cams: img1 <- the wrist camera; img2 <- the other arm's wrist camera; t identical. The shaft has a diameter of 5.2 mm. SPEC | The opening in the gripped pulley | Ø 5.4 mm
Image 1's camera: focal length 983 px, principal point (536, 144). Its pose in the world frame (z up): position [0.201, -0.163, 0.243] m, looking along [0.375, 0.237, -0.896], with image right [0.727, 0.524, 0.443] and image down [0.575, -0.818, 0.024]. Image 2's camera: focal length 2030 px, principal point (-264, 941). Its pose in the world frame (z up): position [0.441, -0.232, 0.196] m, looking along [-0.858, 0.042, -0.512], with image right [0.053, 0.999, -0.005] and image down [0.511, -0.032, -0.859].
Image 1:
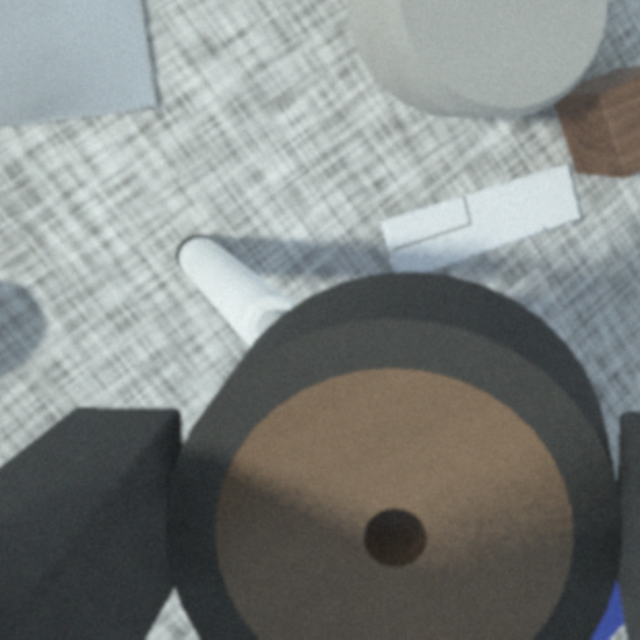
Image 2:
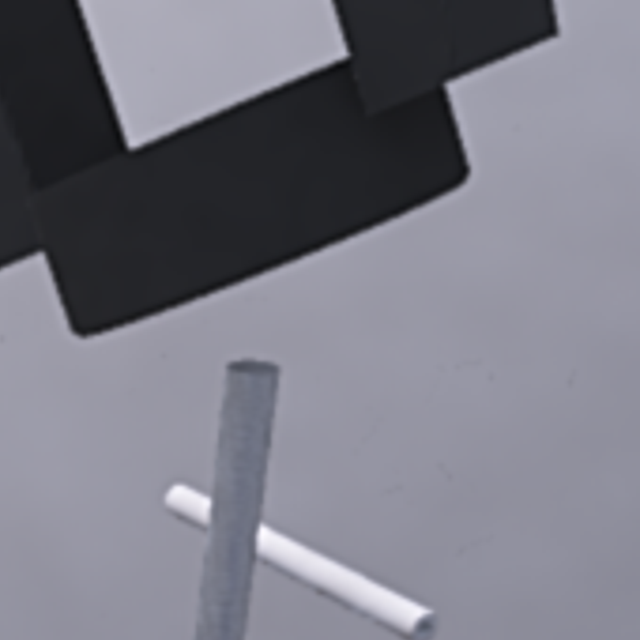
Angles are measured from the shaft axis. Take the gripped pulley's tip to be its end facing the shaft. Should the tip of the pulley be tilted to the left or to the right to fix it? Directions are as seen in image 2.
The tip should be tilted to the left.
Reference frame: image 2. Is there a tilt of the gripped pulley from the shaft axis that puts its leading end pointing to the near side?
Yes
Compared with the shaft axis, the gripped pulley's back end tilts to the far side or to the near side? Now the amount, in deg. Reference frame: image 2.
Far side, 9 degrees
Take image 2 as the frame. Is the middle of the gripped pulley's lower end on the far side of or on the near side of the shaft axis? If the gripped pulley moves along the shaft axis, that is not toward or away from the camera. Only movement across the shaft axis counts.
Near side
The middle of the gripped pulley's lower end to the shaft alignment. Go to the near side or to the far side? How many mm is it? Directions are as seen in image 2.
Far side, 1 mm
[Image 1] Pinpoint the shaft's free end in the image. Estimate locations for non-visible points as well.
(372, 418)
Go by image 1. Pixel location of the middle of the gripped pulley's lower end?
(412, 458)
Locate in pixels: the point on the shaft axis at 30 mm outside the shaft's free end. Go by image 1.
(483, 522)
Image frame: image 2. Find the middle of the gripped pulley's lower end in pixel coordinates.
(266, 262)
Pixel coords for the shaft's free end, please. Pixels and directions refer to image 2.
(253, 367)
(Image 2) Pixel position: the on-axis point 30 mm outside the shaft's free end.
(294, 34)
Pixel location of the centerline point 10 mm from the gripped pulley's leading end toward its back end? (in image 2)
(233, 157)
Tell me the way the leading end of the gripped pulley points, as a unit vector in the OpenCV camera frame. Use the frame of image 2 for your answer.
[0.38, 0.89, 0.25]
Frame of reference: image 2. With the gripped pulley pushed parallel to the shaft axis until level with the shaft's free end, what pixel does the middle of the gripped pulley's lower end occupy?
(253, 371)
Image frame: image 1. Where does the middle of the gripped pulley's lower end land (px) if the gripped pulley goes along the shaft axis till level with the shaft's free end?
(381, 428)
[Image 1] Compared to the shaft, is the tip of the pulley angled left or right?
Right.
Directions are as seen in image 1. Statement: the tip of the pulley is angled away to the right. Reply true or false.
true
